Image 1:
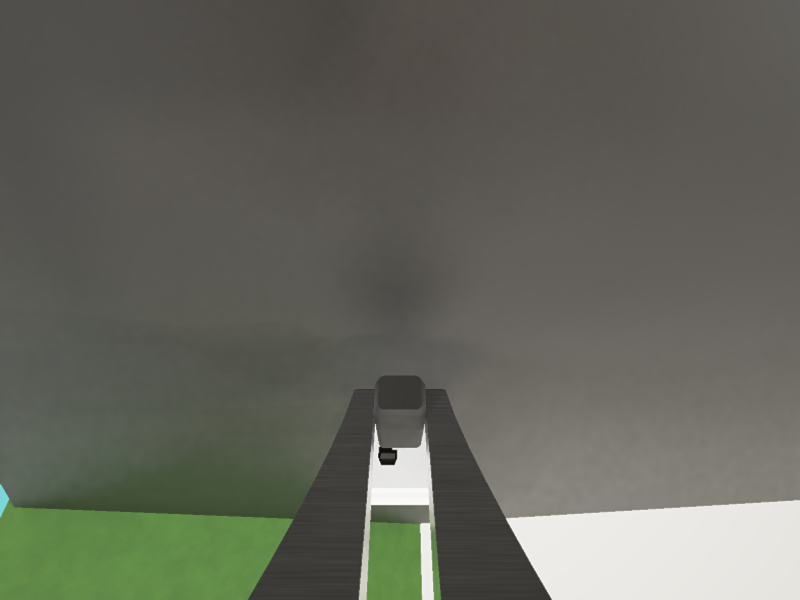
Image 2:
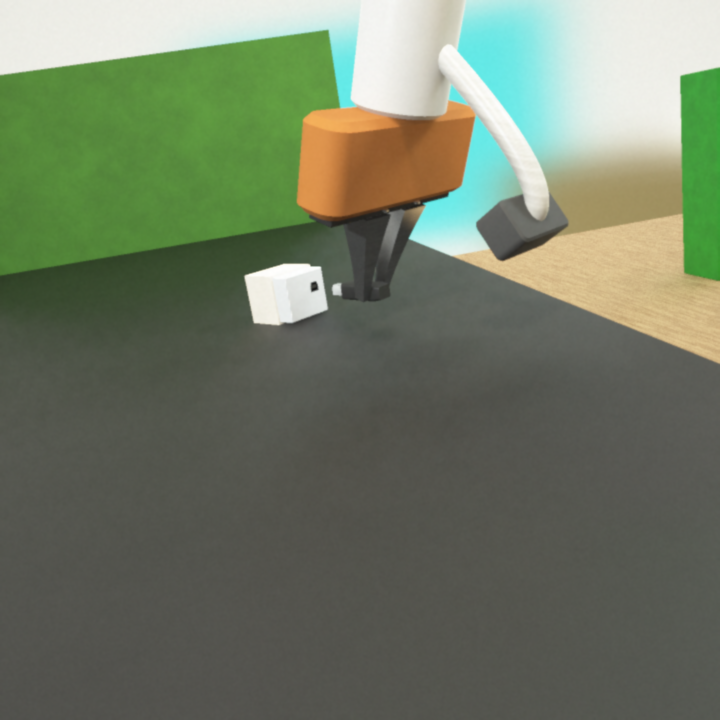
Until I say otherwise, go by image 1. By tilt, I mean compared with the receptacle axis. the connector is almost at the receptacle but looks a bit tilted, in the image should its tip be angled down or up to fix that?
its tip should be angled up.
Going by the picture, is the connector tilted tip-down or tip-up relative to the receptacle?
tip-down
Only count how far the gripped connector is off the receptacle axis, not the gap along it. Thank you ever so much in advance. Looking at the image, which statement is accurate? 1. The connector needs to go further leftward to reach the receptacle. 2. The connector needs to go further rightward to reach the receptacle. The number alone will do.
1
